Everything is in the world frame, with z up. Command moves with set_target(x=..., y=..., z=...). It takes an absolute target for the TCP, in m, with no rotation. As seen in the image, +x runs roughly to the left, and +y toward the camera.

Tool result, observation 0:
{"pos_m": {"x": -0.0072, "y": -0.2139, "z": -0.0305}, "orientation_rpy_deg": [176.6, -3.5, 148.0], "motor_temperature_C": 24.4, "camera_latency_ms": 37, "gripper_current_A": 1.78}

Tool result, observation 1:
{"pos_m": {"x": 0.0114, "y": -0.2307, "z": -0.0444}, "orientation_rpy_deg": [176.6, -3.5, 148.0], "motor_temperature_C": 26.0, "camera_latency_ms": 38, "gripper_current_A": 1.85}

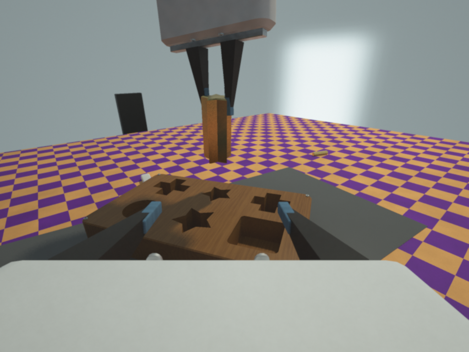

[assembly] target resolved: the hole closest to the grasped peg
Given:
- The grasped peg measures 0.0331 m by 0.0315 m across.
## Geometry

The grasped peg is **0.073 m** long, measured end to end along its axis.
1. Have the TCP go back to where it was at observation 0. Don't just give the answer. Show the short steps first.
Now at {"x": 0.0114, "y": -0.2307, "z": -0.0444}
Move by {"x": -0.0186, "y": 0.0168, "z": 0.0139}
x: 0.0114 - 0.0186 = -0.0072
y: -0.2307 + 0.0168 = -0.2139
z: -0.0444 + 0.0139 = -0.0305
=> set_target(x=-0.0072, y=-0.2139, z=-0.0305)
